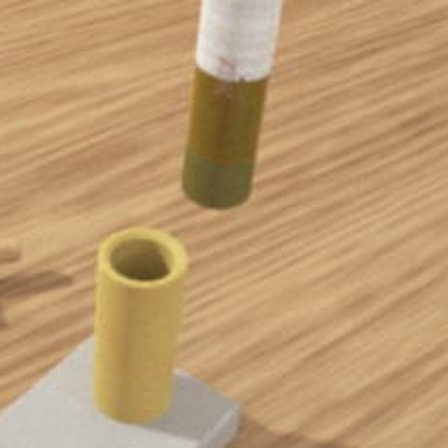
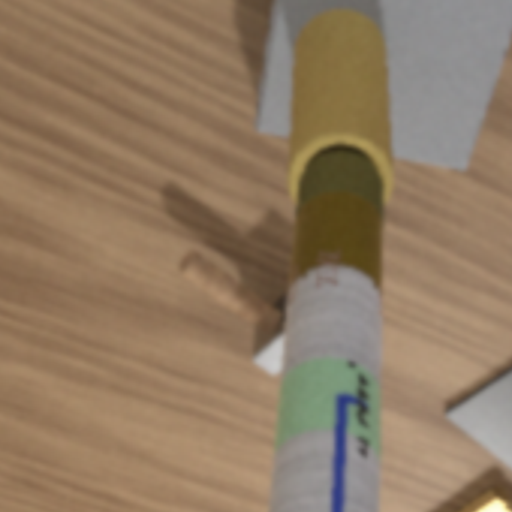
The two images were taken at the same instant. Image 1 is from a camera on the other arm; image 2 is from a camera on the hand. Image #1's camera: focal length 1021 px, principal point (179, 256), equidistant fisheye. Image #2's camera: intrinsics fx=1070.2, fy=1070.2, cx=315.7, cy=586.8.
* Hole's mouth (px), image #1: (143, 256)
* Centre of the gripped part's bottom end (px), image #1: (215, 191)
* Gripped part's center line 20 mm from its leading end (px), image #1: (227, 107)
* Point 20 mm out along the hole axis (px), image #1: (149, 183)
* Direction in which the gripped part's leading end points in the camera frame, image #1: [-0.10, 0.77, 0.63]
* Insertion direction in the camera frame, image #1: [-0.09, 0.75, 0.65]
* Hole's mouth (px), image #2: (340, 182)
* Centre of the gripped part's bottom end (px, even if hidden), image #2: (340, 186)
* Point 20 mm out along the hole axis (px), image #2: (340, 248)
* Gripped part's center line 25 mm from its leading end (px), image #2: (335, 284)
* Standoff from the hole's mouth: 23.2 mm
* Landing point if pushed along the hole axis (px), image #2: (340, 110)
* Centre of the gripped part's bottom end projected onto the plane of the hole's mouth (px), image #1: (203, 276)
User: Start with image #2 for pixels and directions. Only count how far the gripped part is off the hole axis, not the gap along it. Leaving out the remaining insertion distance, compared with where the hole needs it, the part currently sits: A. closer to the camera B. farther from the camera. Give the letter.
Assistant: A
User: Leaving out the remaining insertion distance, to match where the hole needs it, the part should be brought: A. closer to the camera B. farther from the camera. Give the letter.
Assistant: B
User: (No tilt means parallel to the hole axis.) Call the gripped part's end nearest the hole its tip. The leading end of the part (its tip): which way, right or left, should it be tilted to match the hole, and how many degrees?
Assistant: Left, 2°
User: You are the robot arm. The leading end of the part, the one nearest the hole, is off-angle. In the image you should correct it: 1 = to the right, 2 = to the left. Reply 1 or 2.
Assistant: 2
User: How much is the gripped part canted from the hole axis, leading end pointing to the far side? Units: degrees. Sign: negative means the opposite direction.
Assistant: 0
